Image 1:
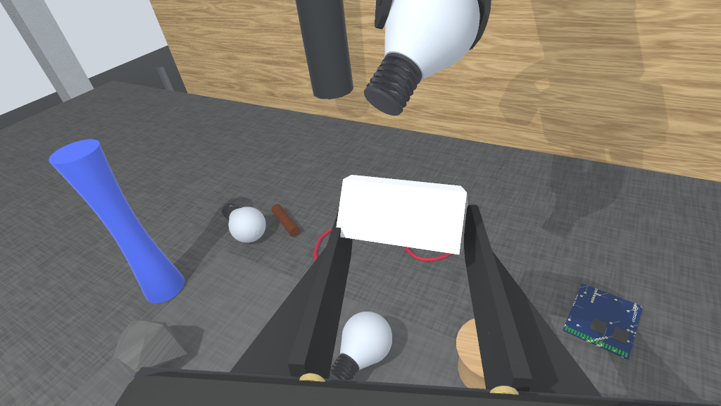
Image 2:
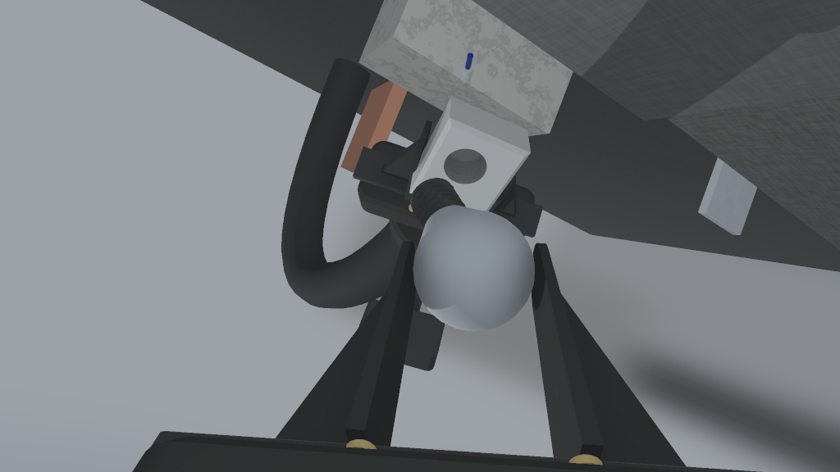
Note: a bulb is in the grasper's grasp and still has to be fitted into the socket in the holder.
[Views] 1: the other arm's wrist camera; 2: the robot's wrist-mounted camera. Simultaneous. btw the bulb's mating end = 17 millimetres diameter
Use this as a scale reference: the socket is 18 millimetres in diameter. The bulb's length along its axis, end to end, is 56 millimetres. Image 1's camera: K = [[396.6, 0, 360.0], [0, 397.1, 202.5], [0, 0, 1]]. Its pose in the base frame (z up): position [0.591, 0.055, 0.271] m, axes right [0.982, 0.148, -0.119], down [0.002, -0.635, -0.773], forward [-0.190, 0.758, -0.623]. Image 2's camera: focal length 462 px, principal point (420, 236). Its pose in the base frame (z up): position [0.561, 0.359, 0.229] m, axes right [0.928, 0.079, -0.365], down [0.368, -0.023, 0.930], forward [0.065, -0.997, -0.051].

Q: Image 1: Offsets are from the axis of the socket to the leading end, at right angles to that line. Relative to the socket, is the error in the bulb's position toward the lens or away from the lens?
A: Away from the lens

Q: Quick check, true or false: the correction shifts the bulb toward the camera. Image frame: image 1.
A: True

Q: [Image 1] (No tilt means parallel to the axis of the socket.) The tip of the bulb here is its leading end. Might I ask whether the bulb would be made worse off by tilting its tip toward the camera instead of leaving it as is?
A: Yes

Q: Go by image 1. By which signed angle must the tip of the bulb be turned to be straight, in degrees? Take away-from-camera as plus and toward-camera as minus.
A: +6°

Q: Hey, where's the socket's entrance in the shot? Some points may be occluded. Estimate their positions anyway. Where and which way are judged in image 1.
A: (406, 188)

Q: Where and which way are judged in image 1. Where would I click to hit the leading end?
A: (381, 103)

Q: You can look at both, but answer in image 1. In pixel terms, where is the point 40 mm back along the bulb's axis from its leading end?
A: (433, 19)

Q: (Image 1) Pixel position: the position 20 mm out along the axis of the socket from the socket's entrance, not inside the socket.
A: (414, 133)

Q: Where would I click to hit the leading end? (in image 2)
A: (431, 196)

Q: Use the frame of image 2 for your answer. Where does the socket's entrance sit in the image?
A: (465, 166)

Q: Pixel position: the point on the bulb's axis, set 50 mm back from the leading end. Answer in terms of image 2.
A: (489, 298)

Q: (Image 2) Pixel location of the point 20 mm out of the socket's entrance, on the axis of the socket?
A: (464, 197)

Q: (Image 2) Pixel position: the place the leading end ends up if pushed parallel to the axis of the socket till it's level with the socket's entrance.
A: (437, 147)

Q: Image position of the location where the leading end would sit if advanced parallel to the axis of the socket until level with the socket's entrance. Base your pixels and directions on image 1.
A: (370, 185)

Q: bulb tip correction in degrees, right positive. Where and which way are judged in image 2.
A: 23

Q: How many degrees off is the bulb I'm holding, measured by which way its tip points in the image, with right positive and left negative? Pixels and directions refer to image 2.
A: -23°
